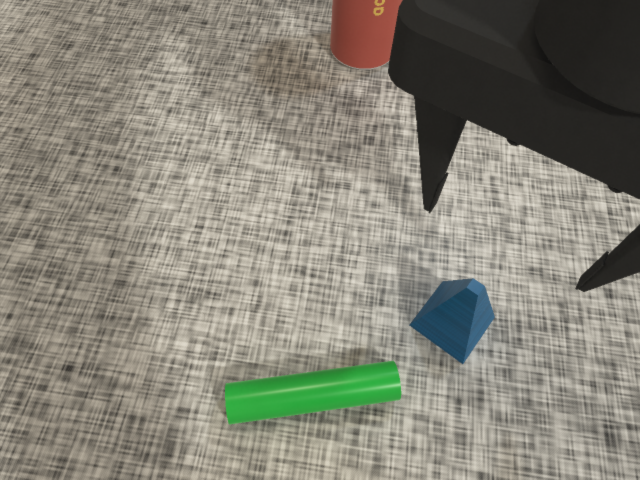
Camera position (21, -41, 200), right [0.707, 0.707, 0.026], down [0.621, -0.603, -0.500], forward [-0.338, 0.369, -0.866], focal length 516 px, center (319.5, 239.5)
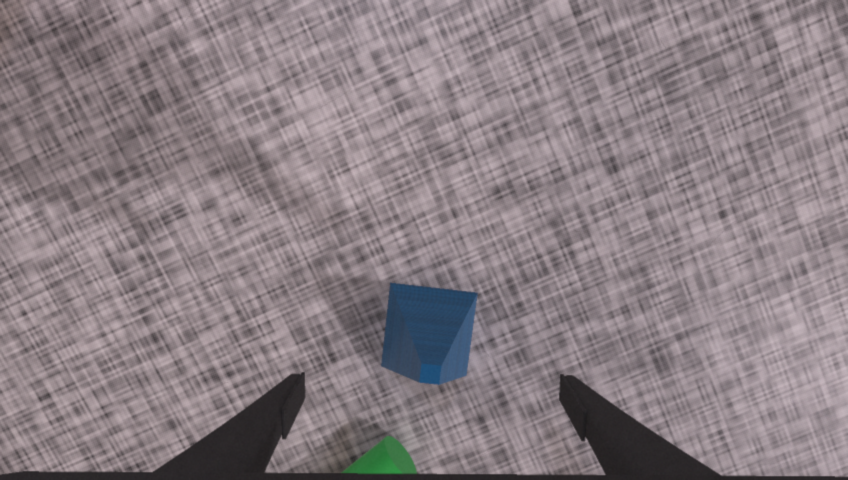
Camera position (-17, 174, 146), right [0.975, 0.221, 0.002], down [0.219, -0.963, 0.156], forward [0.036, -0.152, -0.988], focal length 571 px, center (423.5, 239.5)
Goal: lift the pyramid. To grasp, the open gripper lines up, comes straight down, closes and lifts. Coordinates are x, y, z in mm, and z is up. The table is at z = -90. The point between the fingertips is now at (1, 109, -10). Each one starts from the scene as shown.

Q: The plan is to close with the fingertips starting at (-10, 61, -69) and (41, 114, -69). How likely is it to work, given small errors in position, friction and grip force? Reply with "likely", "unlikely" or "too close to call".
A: unlikely

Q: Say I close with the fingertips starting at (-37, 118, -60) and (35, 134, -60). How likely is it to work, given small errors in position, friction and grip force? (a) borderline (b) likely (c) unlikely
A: c

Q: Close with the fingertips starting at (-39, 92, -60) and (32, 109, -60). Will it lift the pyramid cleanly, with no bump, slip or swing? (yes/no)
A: yes
